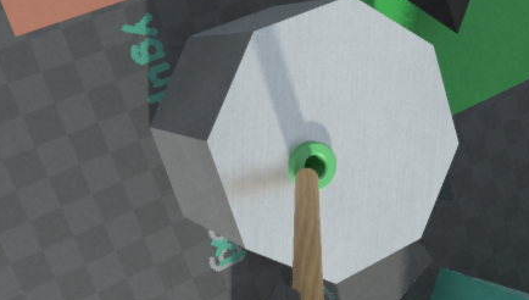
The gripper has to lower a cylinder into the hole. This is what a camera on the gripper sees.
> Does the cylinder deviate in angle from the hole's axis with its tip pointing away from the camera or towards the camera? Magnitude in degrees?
away, 22.3 degrees
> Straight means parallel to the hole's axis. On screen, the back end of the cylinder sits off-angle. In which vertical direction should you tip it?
Up
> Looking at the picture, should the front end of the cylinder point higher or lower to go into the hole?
lower
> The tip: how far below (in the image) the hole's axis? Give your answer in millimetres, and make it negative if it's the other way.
3.4
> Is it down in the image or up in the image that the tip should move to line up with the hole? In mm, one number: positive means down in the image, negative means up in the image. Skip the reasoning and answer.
-3.4
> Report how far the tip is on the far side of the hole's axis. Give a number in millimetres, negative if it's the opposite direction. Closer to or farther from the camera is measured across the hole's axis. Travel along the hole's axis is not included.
-2.5
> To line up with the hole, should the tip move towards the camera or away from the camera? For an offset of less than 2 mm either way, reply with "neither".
away
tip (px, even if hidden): (306, 178)
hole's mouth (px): (316, 166)
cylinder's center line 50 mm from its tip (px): (307, 279)
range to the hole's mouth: 20.1 cm
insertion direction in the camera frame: [-0.46, -0.13, 0.88]
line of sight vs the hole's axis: 29.1 degrees
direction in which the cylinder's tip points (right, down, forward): [-0.01, -0.39, 0.92]
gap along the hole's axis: 1.4 mm
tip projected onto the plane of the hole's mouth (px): (304, 177)
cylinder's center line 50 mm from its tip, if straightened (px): (424, 211)
